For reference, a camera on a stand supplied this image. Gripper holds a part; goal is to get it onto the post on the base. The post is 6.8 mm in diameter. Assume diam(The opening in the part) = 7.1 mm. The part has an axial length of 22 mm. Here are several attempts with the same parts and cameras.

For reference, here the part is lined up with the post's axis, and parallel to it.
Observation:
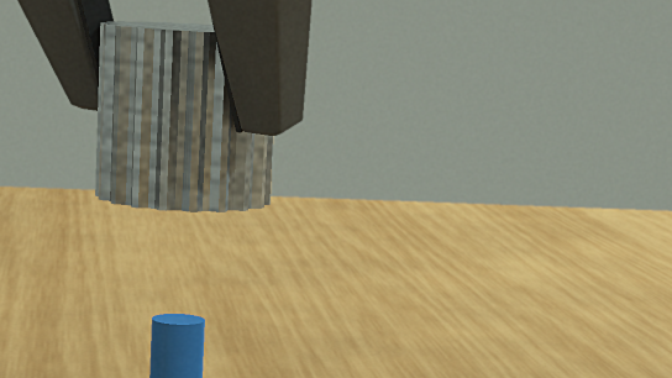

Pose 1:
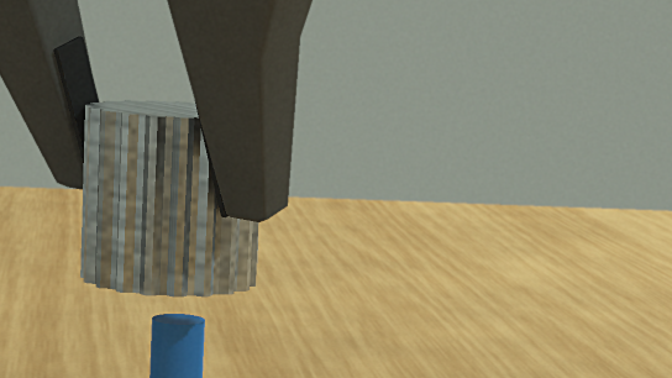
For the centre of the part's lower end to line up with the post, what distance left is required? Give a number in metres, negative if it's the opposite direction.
-0.0014
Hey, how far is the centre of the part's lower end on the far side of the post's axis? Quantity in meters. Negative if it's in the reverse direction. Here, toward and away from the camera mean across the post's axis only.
-0.0026
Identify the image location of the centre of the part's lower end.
(168, 280)
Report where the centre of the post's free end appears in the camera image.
(178, 319)
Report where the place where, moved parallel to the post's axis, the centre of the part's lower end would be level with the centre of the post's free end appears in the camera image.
(167, 322)
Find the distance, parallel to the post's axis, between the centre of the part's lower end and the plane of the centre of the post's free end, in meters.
0.0056 m

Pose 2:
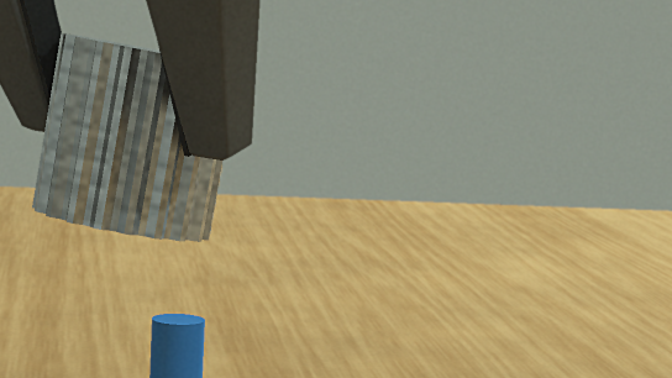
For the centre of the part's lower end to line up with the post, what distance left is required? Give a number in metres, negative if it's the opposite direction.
-0.0076
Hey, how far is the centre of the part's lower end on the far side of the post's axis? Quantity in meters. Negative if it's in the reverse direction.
-0.0052
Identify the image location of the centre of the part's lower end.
(121, 223)
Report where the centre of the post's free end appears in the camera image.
(178, 319)
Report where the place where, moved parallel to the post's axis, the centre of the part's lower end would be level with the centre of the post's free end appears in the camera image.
(118, 325)
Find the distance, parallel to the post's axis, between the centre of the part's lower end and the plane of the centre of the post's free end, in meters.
0.0130 m

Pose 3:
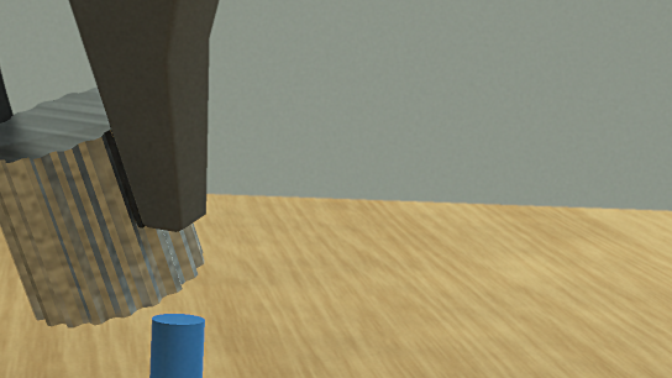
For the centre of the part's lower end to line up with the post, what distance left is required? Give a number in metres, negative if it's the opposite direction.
-0.0077
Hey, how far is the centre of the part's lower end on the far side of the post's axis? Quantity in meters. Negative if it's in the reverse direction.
-0.0081
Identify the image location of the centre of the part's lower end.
(118, 282)
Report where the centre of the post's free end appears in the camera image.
(178, 319)
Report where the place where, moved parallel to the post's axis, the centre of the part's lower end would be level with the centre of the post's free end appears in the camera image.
(116, 330)
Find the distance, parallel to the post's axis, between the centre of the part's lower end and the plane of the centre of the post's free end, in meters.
0.0060 m

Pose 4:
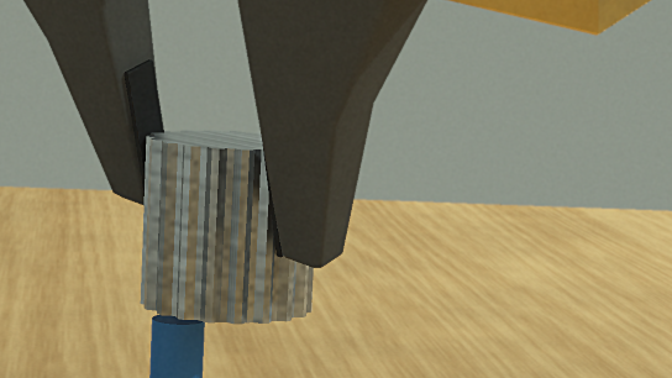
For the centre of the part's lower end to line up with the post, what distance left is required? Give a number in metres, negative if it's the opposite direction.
0.0061
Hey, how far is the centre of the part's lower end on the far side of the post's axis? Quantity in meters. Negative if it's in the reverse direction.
0.0017
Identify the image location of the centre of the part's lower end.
(226, 306)
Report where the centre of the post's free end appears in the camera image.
(178, 319)
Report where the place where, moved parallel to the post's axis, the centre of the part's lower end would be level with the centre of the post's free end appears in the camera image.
(225, 318)
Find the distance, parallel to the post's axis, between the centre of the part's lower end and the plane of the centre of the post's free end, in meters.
0.0016 m
